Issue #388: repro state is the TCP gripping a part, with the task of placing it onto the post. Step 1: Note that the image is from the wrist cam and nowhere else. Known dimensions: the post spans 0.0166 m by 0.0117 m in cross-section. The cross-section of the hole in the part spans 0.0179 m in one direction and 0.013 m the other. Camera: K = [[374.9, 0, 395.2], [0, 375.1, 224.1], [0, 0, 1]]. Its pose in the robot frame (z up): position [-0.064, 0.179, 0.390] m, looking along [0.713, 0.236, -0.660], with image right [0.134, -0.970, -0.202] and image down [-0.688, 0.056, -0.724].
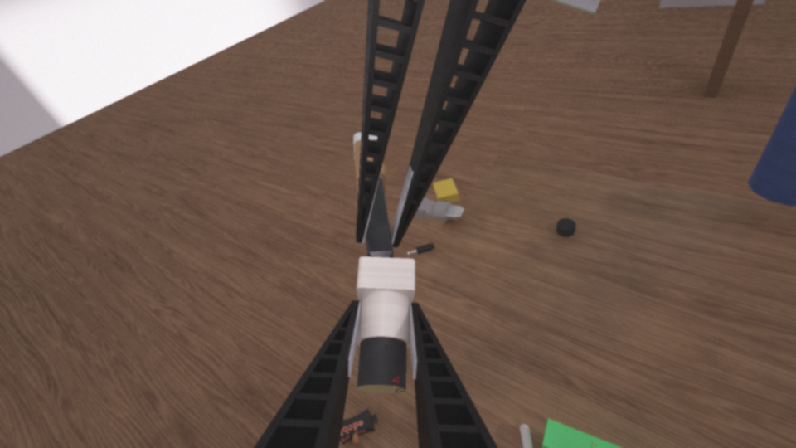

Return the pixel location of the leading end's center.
(386, 271)
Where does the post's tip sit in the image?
(381, 266)
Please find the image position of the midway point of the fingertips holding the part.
(385, 308)
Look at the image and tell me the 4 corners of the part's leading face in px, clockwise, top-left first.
(359, 256), (415, 258), (410, 284), (361, 282)
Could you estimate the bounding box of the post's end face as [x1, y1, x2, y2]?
[370, 255, 391, 276]
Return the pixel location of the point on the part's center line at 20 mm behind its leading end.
(384, 315)
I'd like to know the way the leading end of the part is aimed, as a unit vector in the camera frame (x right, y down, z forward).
[0.03, -0.86, 0.52]
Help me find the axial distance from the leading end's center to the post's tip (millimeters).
7.2
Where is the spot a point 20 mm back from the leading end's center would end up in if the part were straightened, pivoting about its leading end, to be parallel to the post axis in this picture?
(391, 309)
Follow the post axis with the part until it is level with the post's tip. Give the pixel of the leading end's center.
(385, 259)
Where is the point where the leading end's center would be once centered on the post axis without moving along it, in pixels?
(382, 278)
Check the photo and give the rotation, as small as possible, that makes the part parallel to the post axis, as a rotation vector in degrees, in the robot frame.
[-4, 13, 11]
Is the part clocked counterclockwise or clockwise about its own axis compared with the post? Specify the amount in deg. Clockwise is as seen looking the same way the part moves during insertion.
0 degrees
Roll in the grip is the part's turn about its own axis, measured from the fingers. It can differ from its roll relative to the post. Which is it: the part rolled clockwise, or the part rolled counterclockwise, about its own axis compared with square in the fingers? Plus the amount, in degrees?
0 degrees
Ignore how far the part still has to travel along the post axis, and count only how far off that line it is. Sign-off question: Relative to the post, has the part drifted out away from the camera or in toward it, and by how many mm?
In toward the camera, 4.8 mm
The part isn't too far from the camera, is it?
No, it isn't.
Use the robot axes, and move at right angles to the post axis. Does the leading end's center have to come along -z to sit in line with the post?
yes
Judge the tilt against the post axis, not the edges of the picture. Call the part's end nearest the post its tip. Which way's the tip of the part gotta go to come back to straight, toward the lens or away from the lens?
Away
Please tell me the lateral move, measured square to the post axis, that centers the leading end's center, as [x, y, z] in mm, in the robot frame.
[-0.5, 2.8, -4.5]
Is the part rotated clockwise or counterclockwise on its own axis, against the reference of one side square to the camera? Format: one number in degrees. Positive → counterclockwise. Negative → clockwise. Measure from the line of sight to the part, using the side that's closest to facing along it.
0
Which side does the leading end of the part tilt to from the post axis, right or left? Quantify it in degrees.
9 degrees right
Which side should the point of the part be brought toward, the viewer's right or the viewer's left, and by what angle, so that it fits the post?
The viewer's left, 9°
